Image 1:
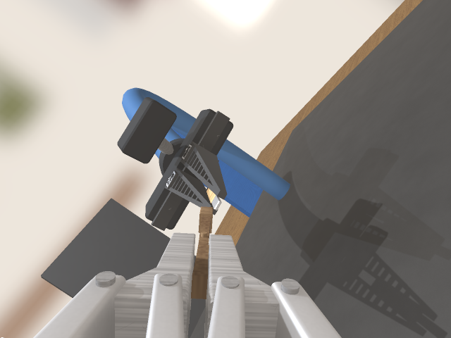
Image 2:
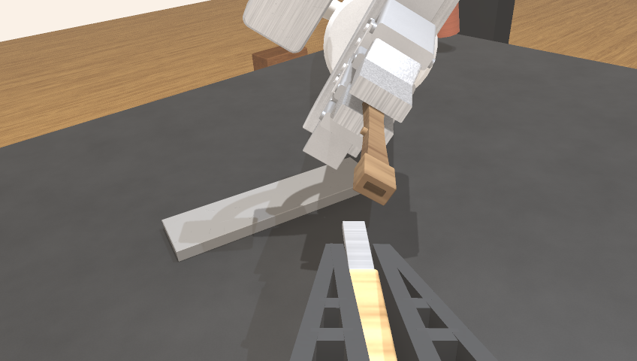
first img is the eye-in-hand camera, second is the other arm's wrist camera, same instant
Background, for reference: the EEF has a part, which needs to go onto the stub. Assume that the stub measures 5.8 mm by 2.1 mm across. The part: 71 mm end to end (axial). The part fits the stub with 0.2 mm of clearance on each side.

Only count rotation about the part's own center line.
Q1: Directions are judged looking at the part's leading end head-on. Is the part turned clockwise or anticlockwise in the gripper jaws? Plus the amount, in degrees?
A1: 0 degrees

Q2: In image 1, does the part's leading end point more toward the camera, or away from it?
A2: Away

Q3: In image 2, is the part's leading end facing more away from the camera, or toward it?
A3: Toward

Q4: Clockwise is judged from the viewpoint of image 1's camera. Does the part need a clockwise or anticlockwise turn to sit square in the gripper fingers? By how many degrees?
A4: 0 degrees
